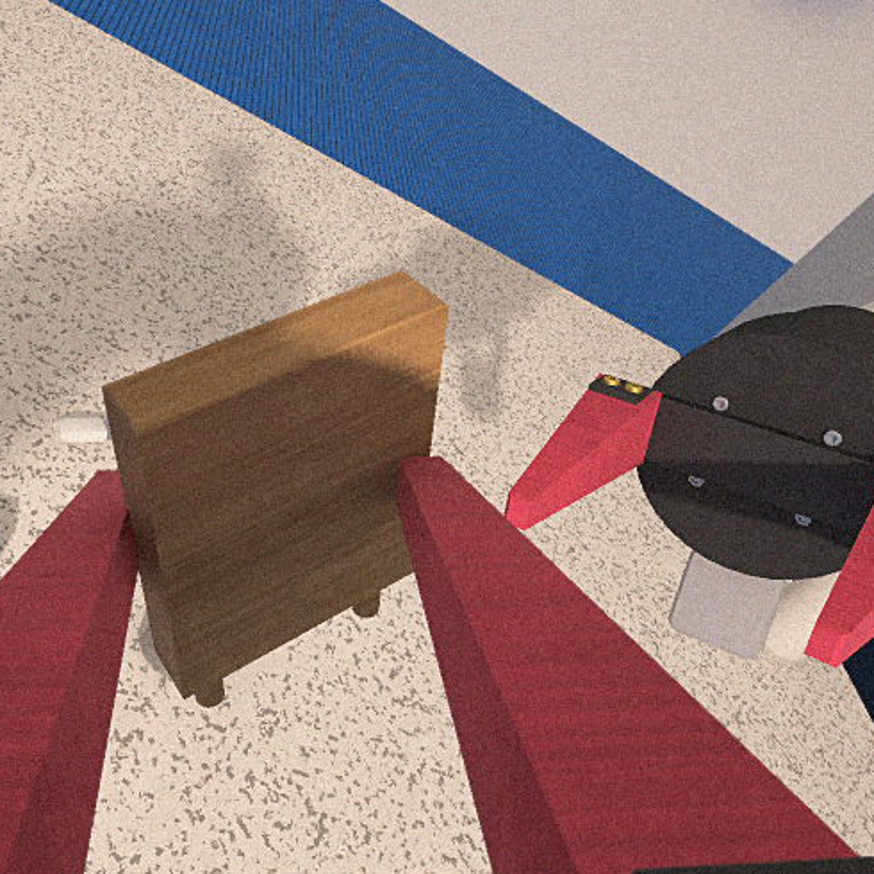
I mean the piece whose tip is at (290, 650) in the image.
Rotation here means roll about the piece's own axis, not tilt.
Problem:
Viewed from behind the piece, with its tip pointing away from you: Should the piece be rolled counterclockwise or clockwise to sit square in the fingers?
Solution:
clockwise
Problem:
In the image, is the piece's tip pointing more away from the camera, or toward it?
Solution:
away
